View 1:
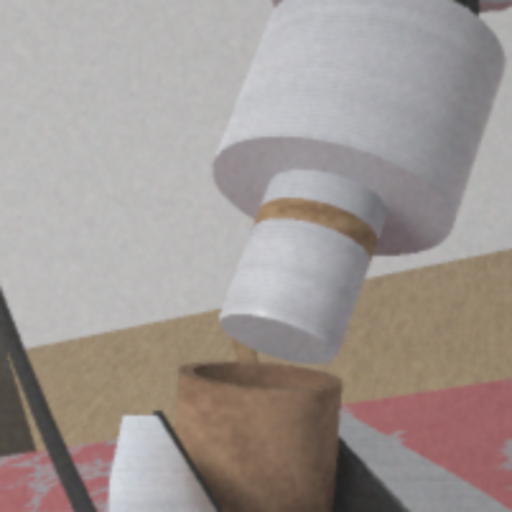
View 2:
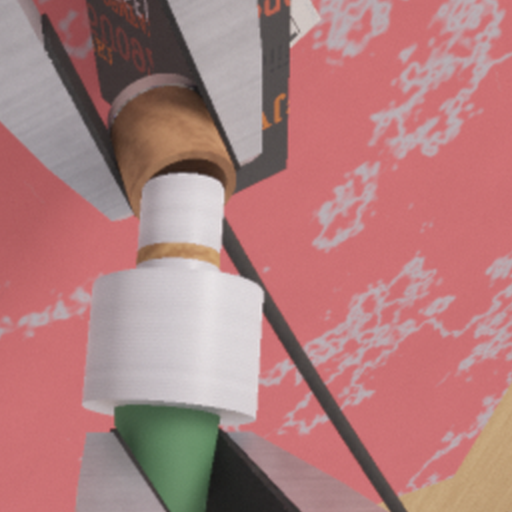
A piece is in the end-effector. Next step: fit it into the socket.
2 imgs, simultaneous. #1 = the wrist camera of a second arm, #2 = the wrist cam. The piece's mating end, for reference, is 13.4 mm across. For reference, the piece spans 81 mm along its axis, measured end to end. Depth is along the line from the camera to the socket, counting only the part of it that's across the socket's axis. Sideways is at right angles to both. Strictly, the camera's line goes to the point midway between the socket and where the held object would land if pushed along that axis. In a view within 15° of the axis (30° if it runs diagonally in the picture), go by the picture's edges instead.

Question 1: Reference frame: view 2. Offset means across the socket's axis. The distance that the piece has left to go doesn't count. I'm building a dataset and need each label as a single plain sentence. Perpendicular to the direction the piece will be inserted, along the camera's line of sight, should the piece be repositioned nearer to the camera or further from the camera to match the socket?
It should be repositioned further from the camera.
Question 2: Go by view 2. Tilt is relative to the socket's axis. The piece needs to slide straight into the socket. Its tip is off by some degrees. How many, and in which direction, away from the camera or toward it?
22 degrees, toward the camera.
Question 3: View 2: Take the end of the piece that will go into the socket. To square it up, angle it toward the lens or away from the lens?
Away from the lens
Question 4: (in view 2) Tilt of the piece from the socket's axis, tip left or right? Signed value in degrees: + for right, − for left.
+22
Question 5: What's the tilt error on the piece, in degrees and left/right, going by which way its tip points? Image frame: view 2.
22° right
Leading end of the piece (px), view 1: (276, 339)
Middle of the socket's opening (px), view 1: (258, 374)
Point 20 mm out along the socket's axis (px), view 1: (270, 206)
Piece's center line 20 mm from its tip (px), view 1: (331, 187)
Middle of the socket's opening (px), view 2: (183, 192)
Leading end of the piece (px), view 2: (182, 188)
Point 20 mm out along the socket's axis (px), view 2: (212, 271)
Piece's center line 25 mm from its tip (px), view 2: (172, 329)
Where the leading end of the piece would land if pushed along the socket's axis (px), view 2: (175, 168)
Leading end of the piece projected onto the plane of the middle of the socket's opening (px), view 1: (272, 385)
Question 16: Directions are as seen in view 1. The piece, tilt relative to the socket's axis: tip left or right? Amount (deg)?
14 degrees left
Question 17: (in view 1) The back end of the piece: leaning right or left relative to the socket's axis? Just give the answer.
Right
